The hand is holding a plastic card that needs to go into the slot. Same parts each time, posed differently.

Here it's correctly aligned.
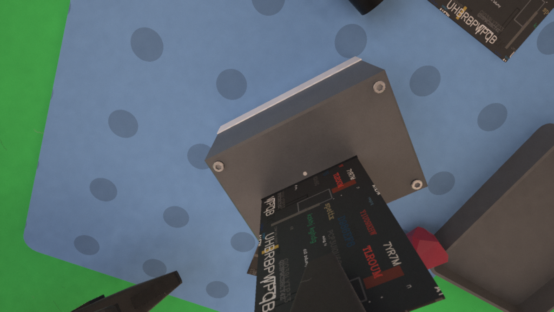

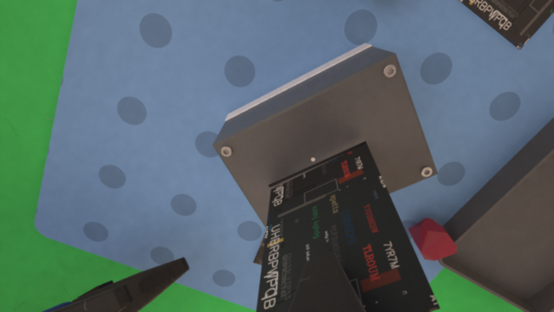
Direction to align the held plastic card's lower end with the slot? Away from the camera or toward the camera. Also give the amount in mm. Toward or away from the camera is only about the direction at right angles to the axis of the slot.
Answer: 0 mm

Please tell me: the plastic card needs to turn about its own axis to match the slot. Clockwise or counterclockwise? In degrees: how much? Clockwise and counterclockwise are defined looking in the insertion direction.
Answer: Clockwise, 4°

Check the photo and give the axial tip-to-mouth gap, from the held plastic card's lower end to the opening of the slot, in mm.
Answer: 4 mm

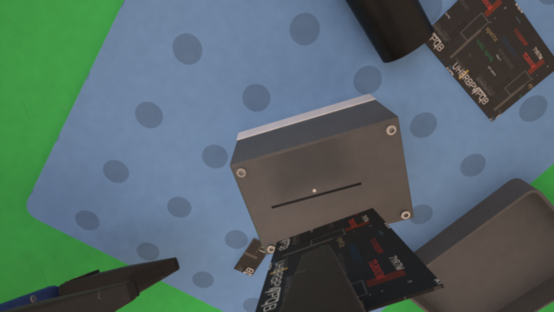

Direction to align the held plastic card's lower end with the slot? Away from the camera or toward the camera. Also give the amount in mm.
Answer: Toward, 6 mm

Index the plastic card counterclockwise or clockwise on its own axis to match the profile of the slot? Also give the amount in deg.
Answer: Clockwise, 5°

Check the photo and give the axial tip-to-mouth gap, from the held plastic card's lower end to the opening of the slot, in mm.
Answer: 23 mm

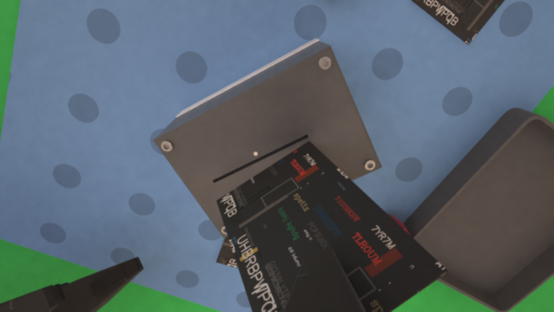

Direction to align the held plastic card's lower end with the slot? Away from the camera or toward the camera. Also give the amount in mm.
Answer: Toward, 3 mm

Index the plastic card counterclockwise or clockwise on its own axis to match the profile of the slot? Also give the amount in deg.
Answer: 0°

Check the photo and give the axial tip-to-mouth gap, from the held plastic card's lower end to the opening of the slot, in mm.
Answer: 7 mm
